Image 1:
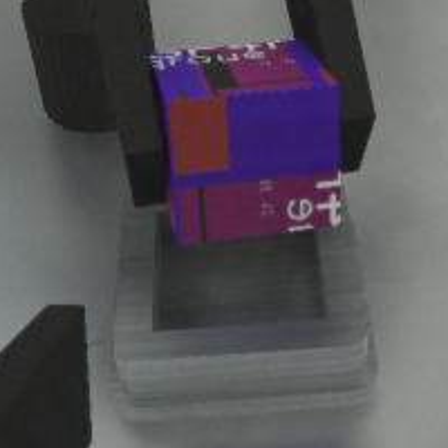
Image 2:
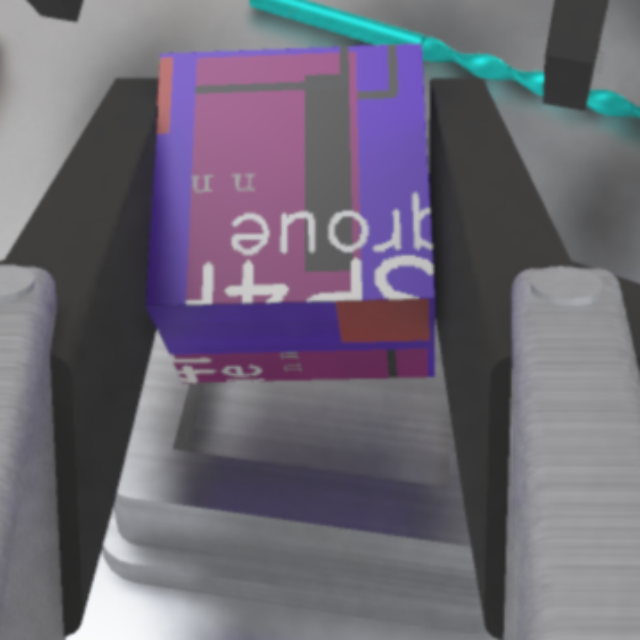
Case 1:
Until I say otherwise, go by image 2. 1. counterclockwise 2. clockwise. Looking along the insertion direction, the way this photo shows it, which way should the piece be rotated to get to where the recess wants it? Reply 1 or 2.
2
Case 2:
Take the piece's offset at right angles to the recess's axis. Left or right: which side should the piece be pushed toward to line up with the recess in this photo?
right
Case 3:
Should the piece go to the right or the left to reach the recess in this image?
The right
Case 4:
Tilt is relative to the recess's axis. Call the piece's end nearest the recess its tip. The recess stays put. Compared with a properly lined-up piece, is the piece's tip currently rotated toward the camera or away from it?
The tip is rotated 18° away from the camera.
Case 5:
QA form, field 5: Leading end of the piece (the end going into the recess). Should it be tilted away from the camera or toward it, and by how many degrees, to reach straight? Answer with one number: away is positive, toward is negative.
-18°
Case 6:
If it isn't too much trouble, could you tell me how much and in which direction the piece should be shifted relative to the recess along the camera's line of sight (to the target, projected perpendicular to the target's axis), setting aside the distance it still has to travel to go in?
1.1 mm toward the camera
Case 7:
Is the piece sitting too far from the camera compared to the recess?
Yes
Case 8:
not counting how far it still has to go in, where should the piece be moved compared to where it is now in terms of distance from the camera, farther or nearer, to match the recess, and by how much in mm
nearer, 1.1 mm
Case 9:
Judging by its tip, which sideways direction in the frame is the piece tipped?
Right
